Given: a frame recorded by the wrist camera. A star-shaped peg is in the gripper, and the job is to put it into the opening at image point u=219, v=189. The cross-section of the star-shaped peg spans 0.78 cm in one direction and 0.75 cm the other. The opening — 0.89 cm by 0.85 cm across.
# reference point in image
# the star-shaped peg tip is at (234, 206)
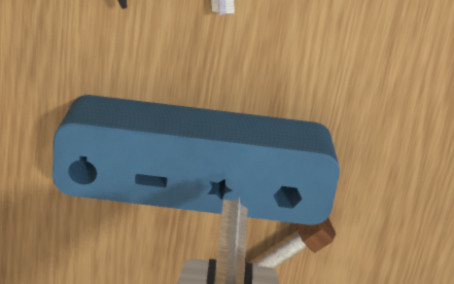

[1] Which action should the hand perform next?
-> Tilt the star-shaped peg's back end 2° right, pivoting on its tip. Roll it 3° clockwise, as seen from its back end. Shift the star-shaped peg 5 mm left and 9 mm to the far side. Then push it straight in.
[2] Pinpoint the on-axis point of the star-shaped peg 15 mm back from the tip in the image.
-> (230, 245)
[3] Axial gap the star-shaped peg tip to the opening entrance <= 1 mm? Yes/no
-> No
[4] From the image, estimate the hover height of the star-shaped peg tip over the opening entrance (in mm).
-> 17
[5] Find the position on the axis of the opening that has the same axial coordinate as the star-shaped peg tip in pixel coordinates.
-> (216, 228)
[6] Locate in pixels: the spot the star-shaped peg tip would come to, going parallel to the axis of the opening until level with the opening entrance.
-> (235, 168)
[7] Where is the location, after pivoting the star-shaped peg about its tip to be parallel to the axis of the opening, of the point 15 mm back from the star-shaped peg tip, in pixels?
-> (232, 245)
